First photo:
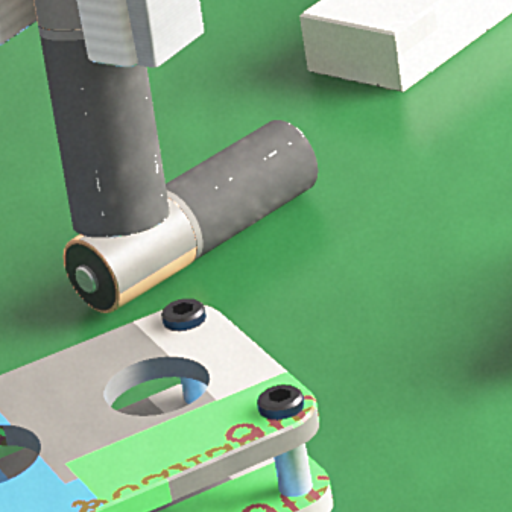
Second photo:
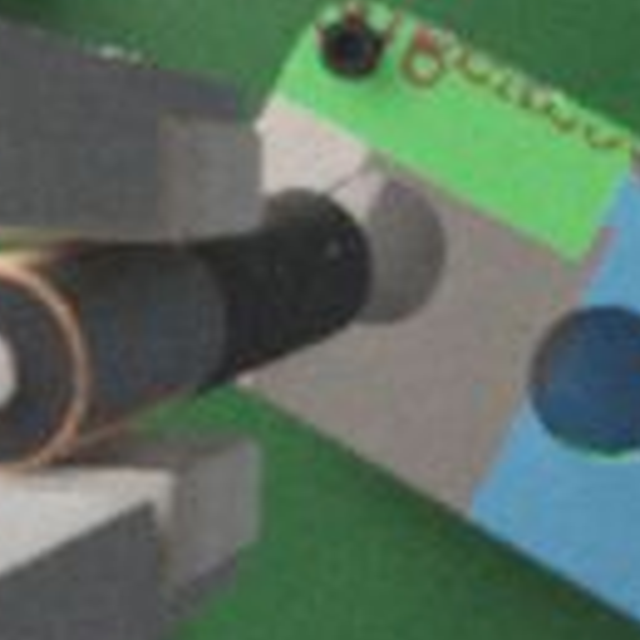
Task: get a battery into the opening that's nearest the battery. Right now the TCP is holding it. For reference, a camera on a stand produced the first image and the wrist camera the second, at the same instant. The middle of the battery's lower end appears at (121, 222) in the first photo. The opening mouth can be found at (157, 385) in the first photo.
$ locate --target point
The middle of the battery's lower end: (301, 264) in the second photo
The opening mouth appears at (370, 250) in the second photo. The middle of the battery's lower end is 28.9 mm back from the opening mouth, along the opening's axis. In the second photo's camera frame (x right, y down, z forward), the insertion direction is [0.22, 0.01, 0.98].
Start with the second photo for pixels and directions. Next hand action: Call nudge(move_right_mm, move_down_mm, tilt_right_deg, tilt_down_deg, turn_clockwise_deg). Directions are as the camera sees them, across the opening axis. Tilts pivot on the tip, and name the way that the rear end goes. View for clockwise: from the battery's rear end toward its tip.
nudge(-0.5, 0.0, 9, -5, 0)
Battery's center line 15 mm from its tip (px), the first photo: (105, 124)
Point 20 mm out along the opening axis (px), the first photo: (134, 272)
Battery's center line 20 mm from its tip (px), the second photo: (200, 298)
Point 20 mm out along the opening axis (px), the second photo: (322, 259)
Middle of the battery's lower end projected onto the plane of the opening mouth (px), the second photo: (375, 251)
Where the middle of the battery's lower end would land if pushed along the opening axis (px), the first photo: (155, 387)
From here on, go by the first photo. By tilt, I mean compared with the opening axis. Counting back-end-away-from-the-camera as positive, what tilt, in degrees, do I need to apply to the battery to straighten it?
-10 degrees
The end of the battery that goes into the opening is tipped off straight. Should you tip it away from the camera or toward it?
away
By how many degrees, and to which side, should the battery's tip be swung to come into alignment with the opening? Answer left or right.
2 degrees, right
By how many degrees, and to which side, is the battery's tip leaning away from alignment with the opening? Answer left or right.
2 degrees, left
